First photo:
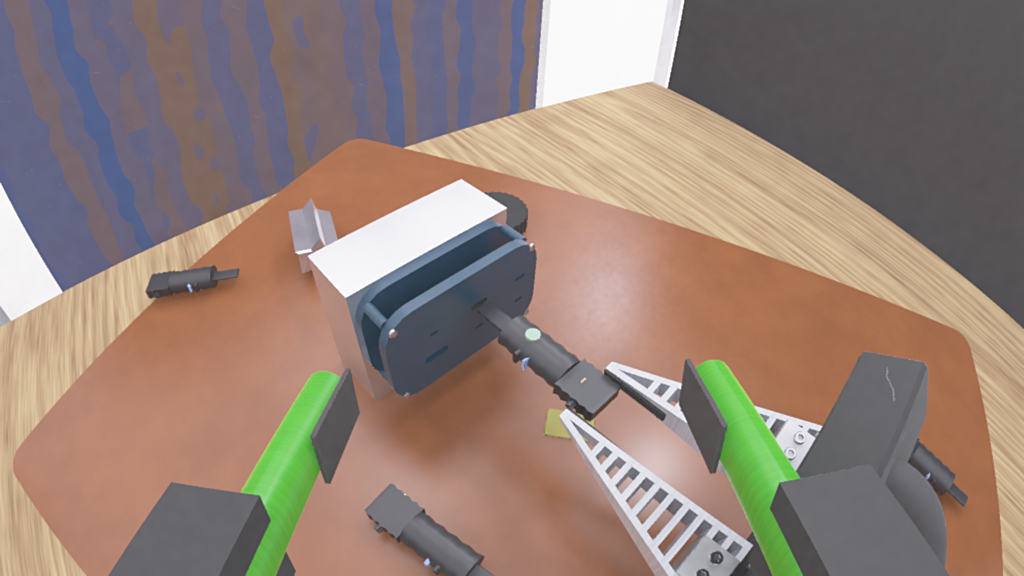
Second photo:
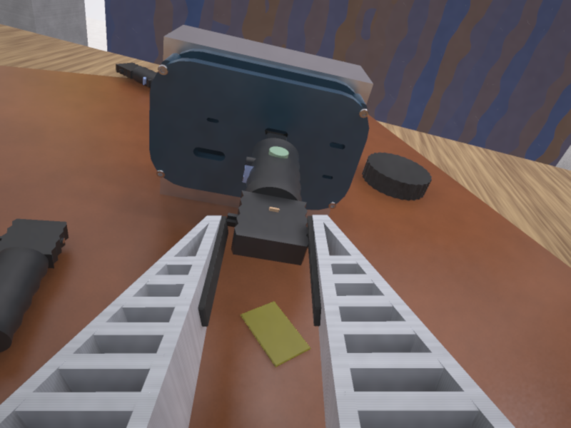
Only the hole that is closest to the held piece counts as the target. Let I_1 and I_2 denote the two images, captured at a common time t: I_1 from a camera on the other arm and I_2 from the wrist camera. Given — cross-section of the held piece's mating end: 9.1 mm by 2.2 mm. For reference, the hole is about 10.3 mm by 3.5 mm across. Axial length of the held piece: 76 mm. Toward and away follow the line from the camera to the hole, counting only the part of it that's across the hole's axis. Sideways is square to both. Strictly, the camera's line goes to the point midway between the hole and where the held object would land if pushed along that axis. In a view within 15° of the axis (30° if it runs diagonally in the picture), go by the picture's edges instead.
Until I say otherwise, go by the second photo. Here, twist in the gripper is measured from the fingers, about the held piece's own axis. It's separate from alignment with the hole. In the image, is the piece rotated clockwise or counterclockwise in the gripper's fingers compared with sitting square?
clockwise
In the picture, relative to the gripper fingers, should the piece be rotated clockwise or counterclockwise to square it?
It should be rotated counterclockwise.
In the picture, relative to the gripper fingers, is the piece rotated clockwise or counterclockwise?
It's rotated clockwise.
